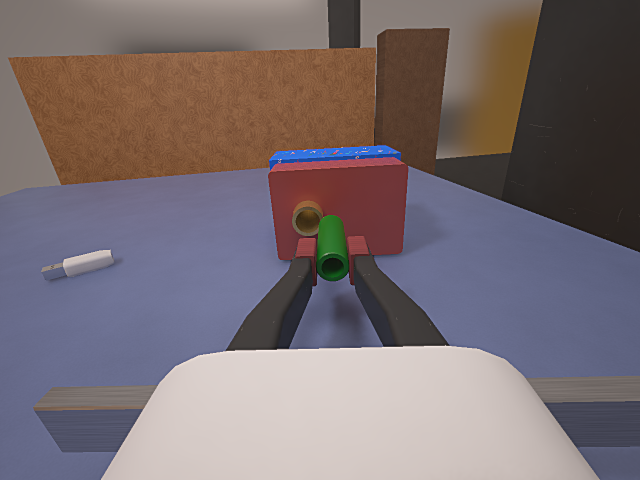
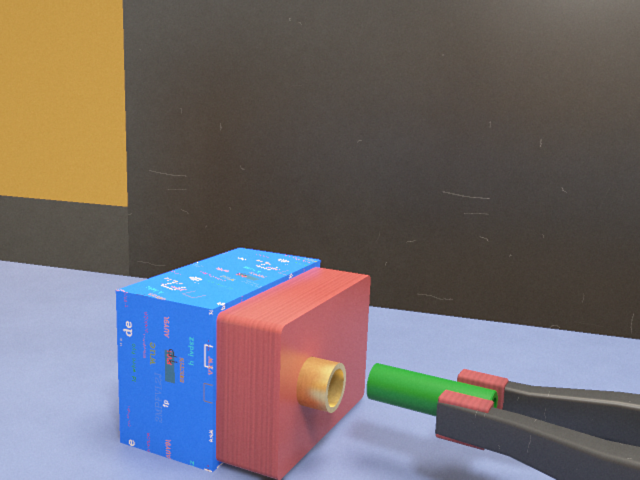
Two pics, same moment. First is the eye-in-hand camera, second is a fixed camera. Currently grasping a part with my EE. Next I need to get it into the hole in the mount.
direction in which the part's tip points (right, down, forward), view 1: [0.02, -0.41, 0.91]
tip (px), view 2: (373, 381)
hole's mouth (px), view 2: (335, 387)
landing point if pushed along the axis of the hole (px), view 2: (349, 375)
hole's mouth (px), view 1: (307, 221)
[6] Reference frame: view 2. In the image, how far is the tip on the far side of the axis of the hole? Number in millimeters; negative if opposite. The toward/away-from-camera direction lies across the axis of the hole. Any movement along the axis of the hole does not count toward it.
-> 12.5
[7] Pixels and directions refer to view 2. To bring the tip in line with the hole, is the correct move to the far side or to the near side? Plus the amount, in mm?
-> near side, 12.5 mm
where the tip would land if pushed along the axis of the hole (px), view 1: (330, 220)
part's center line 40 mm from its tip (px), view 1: (332, 259)
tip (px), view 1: (331, 226)
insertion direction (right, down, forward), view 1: [-0.02, -0.41, 0.91]
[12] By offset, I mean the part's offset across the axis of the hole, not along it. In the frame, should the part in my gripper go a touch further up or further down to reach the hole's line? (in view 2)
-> down
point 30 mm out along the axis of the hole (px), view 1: (306, 241)
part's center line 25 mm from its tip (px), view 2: (433, 395)
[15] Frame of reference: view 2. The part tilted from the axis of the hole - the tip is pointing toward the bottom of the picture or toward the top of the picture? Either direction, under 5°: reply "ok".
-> ok
